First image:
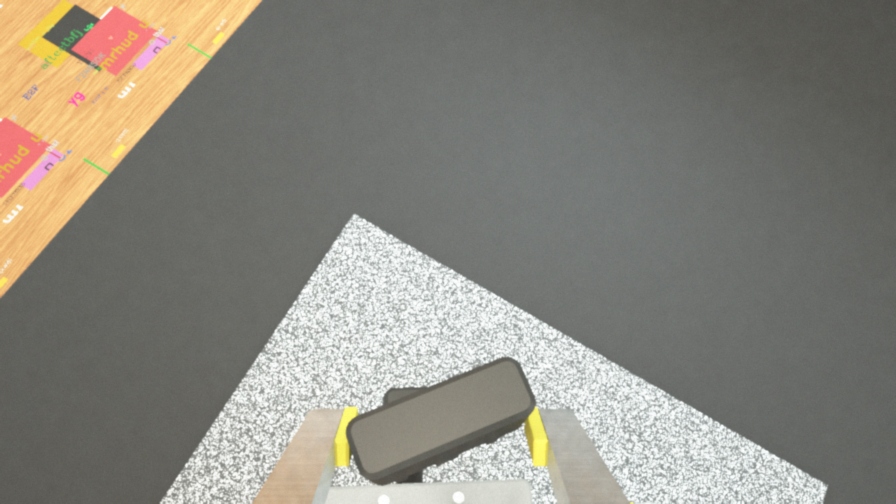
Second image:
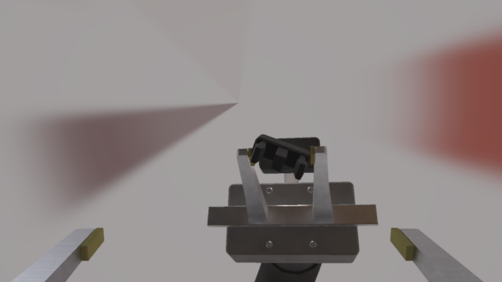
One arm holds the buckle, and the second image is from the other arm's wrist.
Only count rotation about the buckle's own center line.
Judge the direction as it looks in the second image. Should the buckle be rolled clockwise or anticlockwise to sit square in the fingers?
Anticlockwise
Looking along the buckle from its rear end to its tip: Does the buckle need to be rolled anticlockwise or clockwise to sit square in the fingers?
Clockwise
